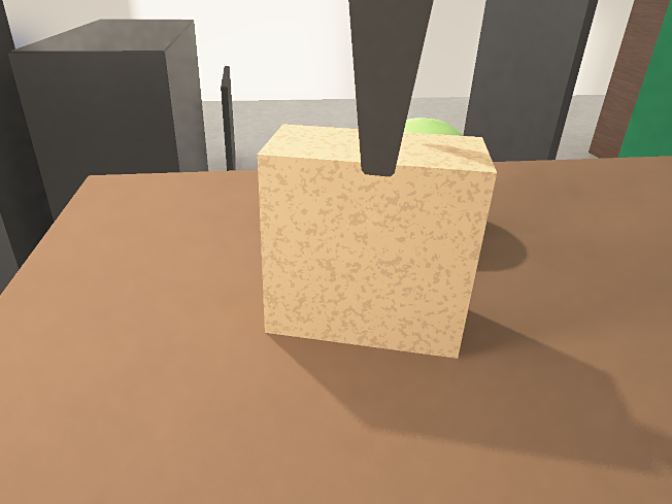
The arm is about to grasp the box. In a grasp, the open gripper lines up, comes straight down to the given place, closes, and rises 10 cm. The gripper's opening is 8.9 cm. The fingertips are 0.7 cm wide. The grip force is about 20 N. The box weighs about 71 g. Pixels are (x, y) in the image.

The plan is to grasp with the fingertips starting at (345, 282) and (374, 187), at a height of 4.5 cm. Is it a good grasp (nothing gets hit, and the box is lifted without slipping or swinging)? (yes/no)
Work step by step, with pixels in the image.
Way in: clear.
The fingers overlap it by 3.9 cm from their tips.
Width at the pads: 4.0 cm
Once gripped, the pads press on it head-on.
Weight: about 71 g
Center of mass: (368, 239), 0.4 cm horizontally from the middle of where it's gripped
The pads can hold that.
Answer: yes
